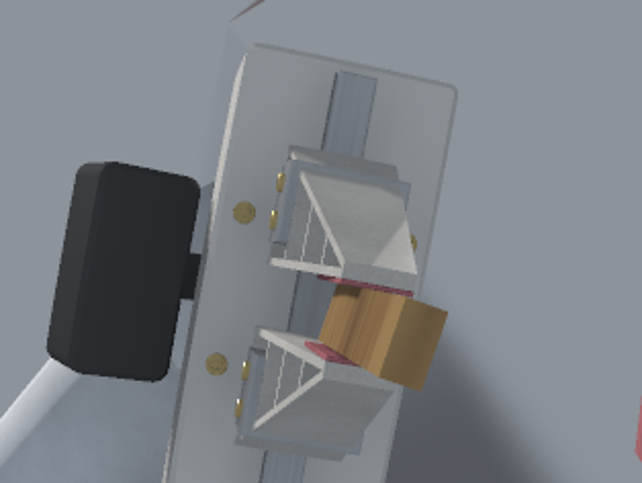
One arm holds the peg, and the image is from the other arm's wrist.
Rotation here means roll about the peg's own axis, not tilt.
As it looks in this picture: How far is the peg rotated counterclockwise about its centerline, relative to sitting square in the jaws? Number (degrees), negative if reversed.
-8

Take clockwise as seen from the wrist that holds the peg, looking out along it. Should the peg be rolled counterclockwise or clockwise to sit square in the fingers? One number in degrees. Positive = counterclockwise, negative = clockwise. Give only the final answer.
-8

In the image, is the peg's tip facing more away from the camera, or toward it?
toward
